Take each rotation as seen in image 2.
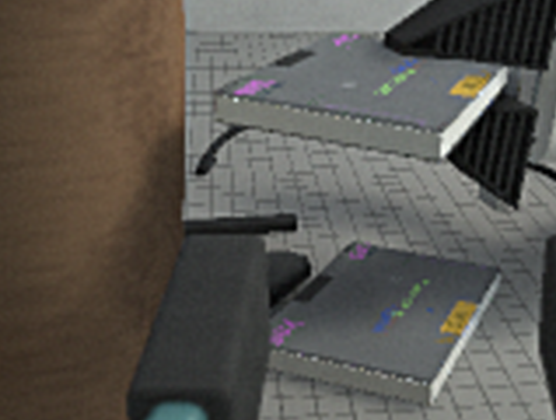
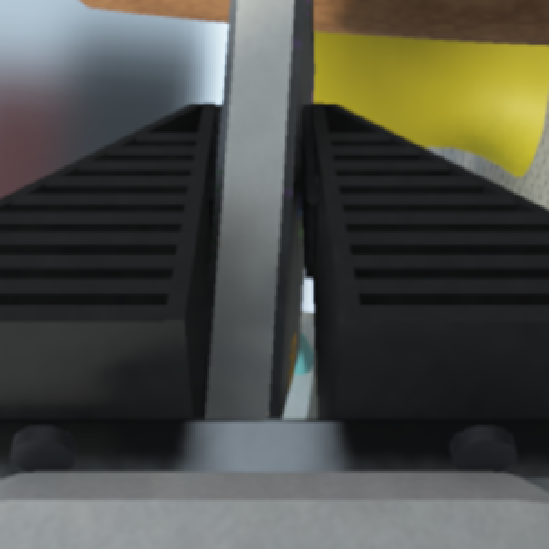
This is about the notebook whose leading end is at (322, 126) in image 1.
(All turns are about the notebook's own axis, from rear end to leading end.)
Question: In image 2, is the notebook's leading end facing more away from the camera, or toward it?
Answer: away
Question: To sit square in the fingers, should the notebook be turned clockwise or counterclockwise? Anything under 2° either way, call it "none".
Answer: counterclockwise
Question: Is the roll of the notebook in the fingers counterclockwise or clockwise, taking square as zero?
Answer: clockwise
